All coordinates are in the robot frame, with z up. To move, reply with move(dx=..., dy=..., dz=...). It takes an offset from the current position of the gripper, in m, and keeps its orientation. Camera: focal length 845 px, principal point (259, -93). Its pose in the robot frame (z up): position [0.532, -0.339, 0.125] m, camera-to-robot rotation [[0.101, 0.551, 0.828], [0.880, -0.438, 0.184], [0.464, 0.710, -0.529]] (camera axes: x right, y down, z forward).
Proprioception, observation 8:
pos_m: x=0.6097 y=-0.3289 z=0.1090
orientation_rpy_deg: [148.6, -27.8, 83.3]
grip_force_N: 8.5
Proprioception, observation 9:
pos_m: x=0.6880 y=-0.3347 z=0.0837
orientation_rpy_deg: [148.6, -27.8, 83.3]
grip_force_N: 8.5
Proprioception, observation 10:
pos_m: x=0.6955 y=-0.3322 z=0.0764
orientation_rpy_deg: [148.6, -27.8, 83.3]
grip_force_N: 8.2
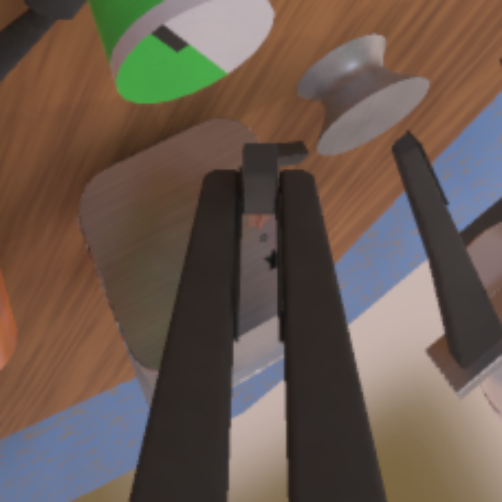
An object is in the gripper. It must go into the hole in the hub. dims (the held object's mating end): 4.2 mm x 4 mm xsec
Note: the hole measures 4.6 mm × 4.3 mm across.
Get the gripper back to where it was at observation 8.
move(dx=-0.0858, dy=0.0033, dz=0.0326)
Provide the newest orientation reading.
[148.6, -27.8, 83.3]
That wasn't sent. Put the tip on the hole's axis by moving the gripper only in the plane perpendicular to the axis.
move(dx=0.0004, dy=0.0034, dz=0.0025)
